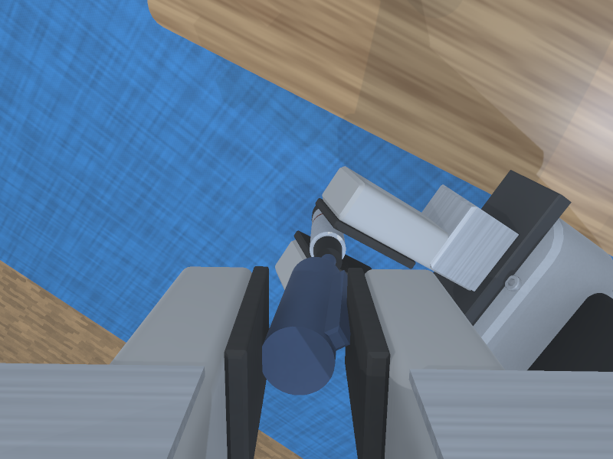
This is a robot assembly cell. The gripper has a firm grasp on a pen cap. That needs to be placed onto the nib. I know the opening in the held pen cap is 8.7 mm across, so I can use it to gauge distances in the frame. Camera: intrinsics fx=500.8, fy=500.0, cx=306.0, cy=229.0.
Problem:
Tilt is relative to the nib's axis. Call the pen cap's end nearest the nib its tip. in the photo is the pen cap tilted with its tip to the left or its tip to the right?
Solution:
right
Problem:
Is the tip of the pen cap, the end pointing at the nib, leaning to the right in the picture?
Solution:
Yes
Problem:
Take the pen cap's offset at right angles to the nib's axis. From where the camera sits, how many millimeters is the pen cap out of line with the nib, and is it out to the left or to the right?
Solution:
2.7 mm, to the left
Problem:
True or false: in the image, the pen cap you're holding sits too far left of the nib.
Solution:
True
